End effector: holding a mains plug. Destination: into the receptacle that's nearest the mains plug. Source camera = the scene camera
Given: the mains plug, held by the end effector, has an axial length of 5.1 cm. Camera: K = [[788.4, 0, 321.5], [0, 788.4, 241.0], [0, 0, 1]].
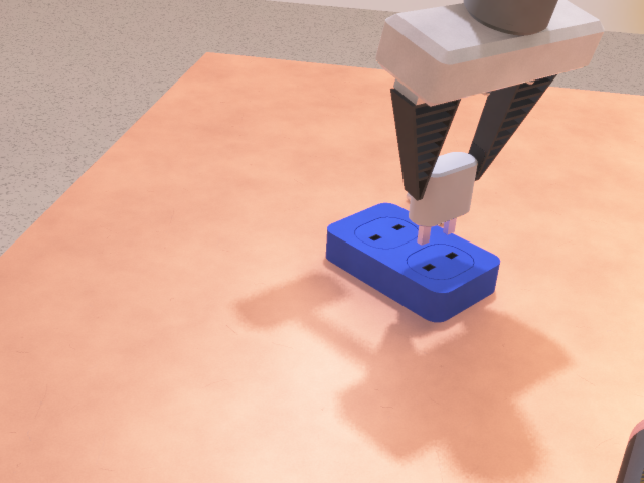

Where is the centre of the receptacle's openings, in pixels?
(440, 261)
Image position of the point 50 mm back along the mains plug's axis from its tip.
(446, 163)
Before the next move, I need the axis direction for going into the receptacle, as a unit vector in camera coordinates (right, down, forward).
[-0.05, 0.86, 0.51]
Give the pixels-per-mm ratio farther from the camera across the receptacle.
0.8
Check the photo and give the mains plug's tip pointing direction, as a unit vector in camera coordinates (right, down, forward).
[-0.05, 0.86, 0.52]
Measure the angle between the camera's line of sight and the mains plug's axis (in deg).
60 degrees
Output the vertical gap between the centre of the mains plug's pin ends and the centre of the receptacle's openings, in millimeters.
14.6 mm
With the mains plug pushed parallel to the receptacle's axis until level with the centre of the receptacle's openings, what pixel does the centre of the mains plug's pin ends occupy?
(433, 258)
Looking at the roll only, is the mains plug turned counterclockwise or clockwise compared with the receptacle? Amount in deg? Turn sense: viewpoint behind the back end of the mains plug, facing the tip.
clockwise, 5 degrees
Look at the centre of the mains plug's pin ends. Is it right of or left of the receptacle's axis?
left
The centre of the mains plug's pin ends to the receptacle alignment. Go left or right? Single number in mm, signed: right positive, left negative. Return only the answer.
4.7
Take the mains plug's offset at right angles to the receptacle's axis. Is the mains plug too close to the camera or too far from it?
Too far
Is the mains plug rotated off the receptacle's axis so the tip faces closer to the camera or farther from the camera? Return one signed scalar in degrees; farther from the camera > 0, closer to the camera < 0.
1
